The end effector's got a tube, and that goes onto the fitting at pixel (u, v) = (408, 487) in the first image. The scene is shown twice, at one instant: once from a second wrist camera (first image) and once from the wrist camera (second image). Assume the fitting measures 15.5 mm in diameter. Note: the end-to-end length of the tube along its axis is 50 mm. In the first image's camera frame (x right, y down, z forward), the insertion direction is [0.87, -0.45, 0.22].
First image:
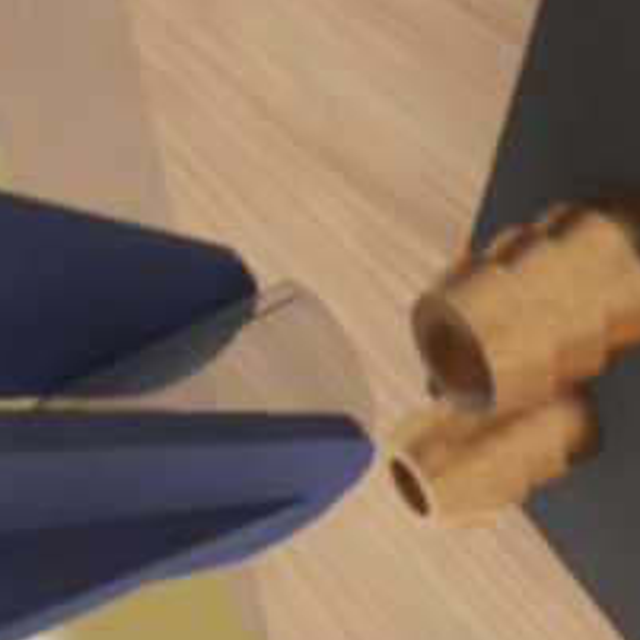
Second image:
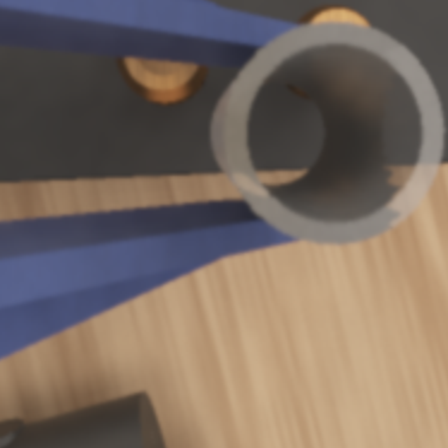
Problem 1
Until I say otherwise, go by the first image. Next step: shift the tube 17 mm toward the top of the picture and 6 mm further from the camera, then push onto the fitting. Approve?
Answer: Not yet. That move goes the wrong way. Move the tube 17 mm toward the bottom of the picture and 6 mm further from the camera. Then slide it straight on.
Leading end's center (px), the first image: (325, 361)
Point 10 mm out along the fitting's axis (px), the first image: (334, 529)
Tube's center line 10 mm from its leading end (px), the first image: (246, 402)
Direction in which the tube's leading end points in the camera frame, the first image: [0.87, -0.45, 0.22]
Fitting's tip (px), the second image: (339, 46)
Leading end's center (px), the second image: (274, 133)
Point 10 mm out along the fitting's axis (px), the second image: (352, 39)
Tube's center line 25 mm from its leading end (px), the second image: (296, 133)
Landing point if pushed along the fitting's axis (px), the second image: (271, 133)
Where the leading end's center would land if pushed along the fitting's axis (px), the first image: (351, 348)
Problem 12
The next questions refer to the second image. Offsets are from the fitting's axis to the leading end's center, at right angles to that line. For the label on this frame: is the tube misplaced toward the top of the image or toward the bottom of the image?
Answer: Bottom
